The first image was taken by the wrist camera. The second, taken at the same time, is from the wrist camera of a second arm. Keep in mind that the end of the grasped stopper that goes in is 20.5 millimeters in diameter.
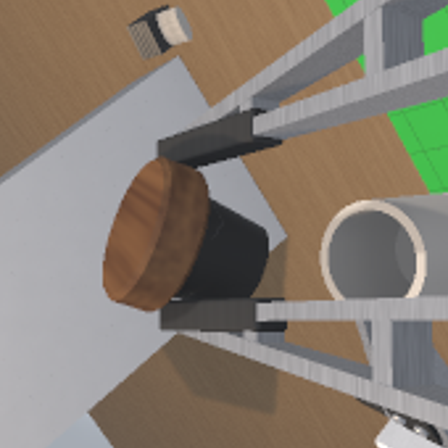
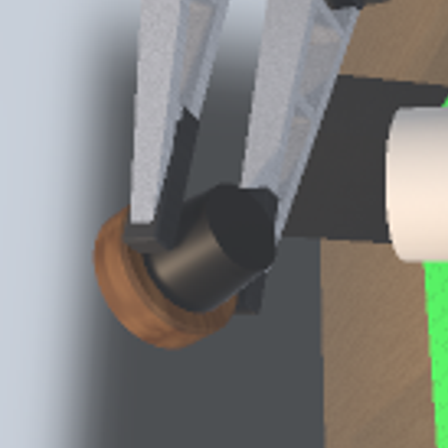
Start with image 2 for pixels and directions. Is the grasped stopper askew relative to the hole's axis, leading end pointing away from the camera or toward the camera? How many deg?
toward, 16°
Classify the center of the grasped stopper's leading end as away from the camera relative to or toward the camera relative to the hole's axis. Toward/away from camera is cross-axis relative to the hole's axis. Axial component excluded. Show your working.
Image 2: leading end at (242, 226), hole at (404, 185)
Image 1: leading end at (244, 266), hole at (369, 260)
Let g be the gap along the axis, d the offset away from image 2's camera, and s the offset downward in image 2
s ≈ 6.8 mm
In image 2 it looks 28.4 mm out along the axis: 0.97 g - 0.23 d + 0.01 s = 28.4
In image 1 it looks -2.6 mm across the axis (down is positive): -0.87 d - 0.5 s = -2.6
Solving: g = 29.0 mm, d = -0.9 mm
Answer: toward
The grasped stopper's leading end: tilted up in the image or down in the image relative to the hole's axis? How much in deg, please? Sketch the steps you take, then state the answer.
Leading end at (242, 226)
20 mm back along its center line: (168, 270)
If it were straight, that would be at (142, 227)
The difference has a component of 44.6 px down in the image
At about 5.35 px/mm, that's 44.6 / 5.35 = 8.3 mm
Its tail end leans asin(8.3 / 20) = 25° that way, so its leading end points up in the image
Answer: up, 25°
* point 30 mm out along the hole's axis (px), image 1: (266, 276)
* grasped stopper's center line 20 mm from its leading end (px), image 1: (152, 235)
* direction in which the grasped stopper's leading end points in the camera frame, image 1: [0.93, 0.30, 0.22]
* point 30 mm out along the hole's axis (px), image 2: (238, 188)
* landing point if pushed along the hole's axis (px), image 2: (403, 225)
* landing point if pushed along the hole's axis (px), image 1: (342, 252)
